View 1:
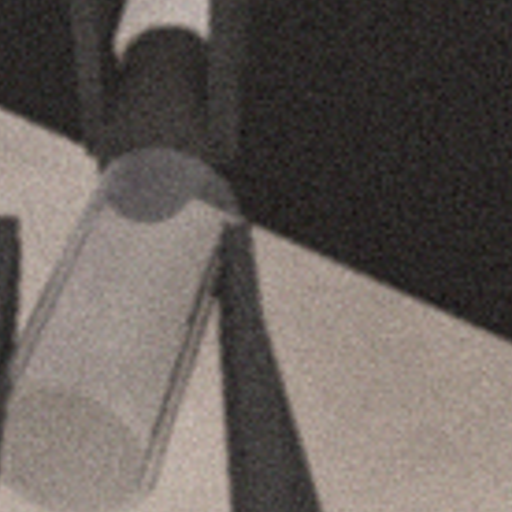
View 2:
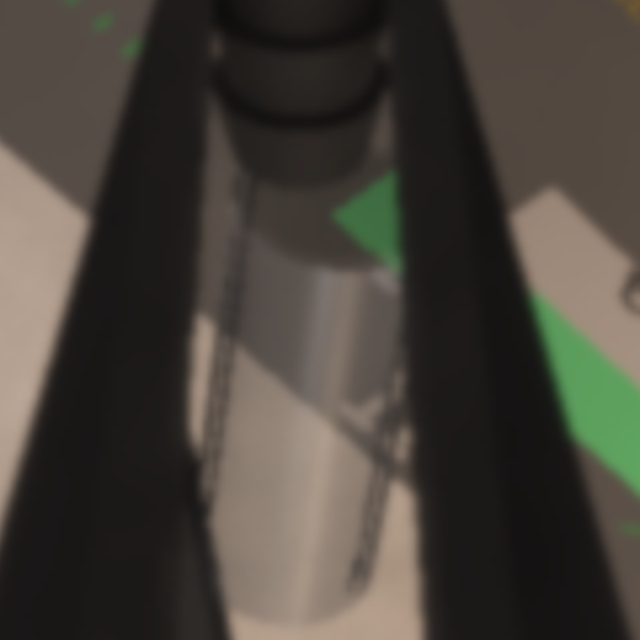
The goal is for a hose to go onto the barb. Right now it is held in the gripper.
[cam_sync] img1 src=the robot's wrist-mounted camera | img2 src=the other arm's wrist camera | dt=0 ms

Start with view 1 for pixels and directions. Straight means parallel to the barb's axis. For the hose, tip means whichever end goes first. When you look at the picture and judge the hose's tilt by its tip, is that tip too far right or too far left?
The tip is too far right.
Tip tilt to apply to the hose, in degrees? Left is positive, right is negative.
+6°
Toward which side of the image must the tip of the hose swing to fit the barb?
Left
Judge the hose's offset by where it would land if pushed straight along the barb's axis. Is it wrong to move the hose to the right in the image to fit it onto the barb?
Yes
